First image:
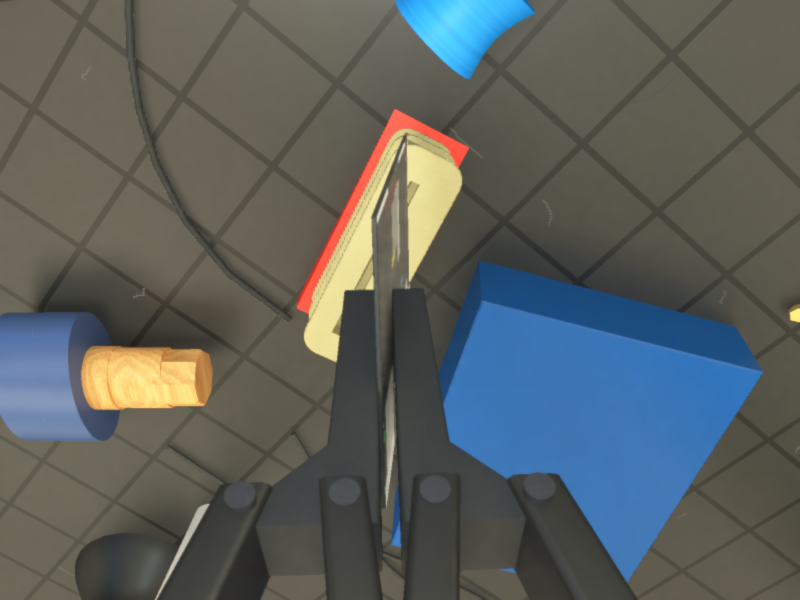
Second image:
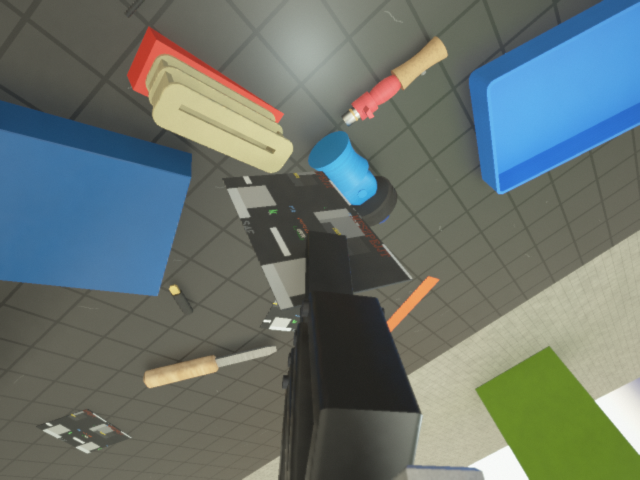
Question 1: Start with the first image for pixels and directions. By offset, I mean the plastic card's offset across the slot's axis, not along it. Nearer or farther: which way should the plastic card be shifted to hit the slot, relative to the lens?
Farther
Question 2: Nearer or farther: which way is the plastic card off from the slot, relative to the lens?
Nearer
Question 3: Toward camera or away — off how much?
15.8 mm toward the camera.
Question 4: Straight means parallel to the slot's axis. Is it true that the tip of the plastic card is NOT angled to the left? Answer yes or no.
yes
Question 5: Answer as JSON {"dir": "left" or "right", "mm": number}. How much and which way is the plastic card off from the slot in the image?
{"dir": "right", "mm": 10.1}
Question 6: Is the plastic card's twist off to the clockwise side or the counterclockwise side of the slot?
counterclockwise
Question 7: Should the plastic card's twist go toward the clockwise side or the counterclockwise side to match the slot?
clockwise
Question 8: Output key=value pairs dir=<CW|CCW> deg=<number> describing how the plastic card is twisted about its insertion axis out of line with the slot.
dir=CCW deg=28.3
